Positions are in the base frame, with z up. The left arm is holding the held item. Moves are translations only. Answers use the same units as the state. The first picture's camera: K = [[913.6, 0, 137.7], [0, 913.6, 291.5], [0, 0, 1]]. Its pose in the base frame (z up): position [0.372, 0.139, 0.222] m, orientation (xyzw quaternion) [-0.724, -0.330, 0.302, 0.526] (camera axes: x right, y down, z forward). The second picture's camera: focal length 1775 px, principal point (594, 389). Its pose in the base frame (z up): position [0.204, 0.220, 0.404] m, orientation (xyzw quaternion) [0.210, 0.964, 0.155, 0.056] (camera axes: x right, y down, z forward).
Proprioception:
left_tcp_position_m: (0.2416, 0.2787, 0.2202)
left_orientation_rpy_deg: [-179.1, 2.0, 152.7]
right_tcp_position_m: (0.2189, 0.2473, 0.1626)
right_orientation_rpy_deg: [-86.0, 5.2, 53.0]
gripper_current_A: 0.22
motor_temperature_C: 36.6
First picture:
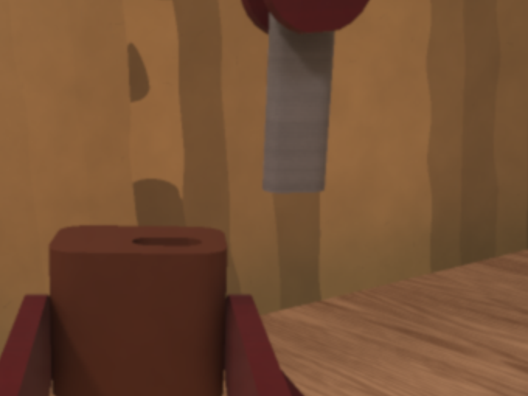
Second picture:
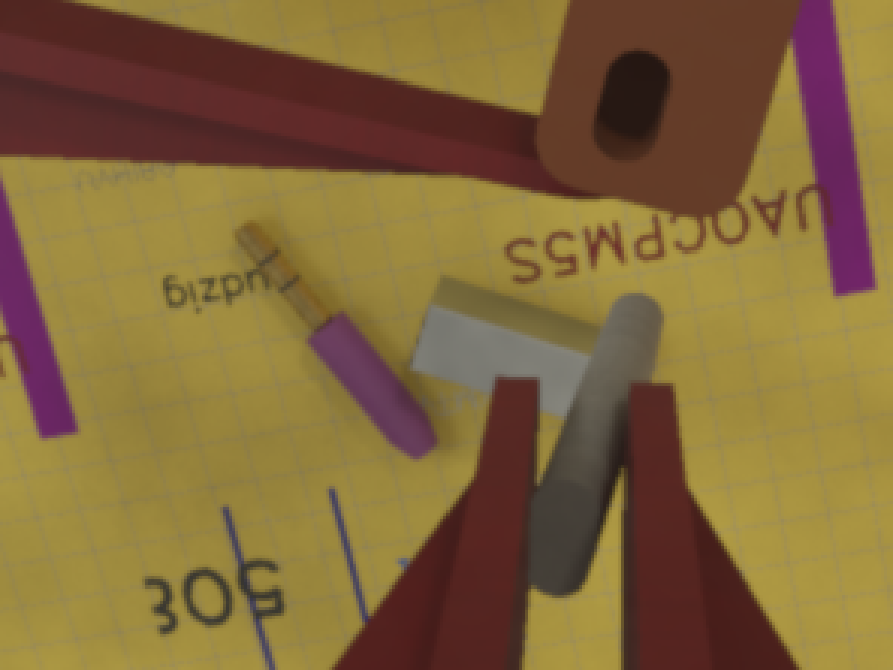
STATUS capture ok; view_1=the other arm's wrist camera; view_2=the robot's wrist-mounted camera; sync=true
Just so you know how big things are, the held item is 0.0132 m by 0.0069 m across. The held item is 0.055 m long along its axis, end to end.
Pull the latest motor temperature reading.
36.6 C
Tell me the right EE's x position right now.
0.2189
